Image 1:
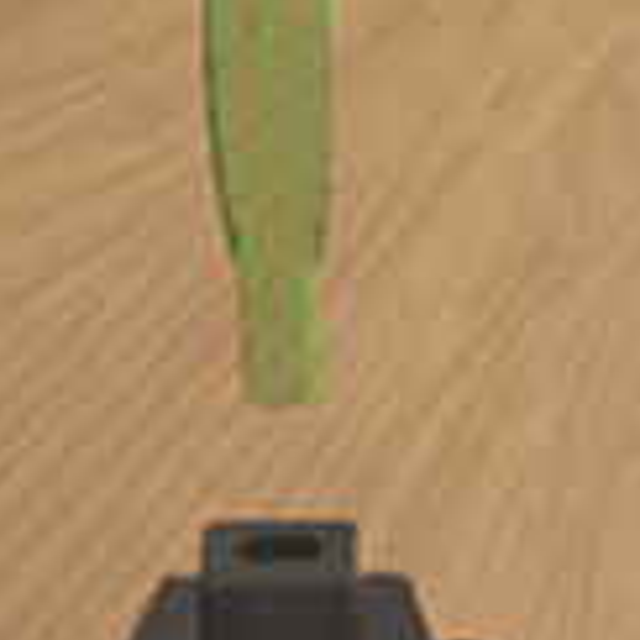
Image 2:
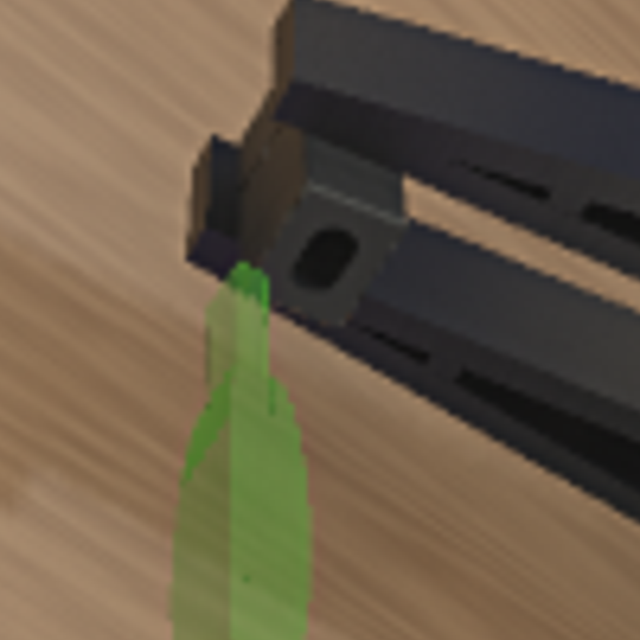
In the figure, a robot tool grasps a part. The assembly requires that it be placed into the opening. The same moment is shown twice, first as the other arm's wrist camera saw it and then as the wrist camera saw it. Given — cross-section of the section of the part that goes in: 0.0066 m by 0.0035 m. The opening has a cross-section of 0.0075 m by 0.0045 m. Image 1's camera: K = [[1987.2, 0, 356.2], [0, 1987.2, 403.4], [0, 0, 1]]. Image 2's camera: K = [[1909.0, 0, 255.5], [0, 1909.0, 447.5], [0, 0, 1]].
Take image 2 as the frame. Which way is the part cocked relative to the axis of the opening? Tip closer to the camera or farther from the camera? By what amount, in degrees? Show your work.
If it were straight, the part would be seen about 39° from end-on
It's seen about 39° from end-on
Its rear end leans 39 - 39 = 0°
Final answer: 0°
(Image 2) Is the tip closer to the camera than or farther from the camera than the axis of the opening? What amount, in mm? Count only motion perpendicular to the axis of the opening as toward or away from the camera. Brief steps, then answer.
Image 2: tip at (238, 295), opening at (324, 260)
Image 1: tip at (282, 398), opening at (278, 548)
Let g be the gap along the axis, d the offset away from image 2's camera, and s the offset to the right in image 2
s ≈ -7.5 mm
In image 2 it looks 2.4 mm out along the axis: 0.62 g + 0.78 d + 0.03 s = 2.4
In image 1 it looks 12.8 mm out along the axis: 0.86 g - 0.22 d - 0.47 s = 12.8
Solving: g = 9.7 mm, d = -4.3 mm
Final answer: Closer, 4.3 mm
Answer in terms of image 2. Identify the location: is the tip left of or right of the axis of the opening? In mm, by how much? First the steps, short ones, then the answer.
Tip at (238, 295), opening at (324, 260)
Gap along the axis ≈ 9.7 mm
Pushed straight in, it lands at (237, 223)
Its miss has a component of 85.5 px left
Scale that way ≈ 11.41 px/mm
Offset = 85.5 / 11.41 = 7.5 mm
Final answer: Left, 7.5 mm
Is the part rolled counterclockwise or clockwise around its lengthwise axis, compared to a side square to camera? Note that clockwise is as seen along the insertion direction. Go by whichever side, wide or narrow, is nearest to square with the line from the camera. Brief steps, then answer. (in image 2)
Across its tip, its midline runs from (218, 287) to (257, 302)
Square to the camera, that would run from (216, 295) to (259, 294)
So it's rolled about 26° clockwise
Final answer: Clockwise
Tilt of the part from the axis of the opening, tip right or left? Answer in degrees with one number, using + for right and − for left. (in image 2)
0
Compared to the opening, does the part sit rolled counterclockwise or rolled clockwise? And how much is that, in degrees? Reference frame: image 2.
0°
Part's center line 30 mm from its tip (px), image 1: (270, 59)
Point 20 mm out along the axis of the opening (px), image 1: (271, 332)
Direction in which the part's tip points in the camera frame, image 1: [0.01, 0.89, 0.45]
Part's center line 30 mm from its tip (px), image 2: (239, 559)
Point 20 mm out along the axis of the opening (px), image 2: (333, 414)
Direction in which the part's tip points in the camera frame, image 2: [-0.01, -0.69, 0.72]
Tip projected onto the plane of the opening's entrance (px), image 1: (285, 497)
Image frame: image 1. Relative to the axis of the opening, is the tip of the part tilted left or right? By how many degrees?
0°
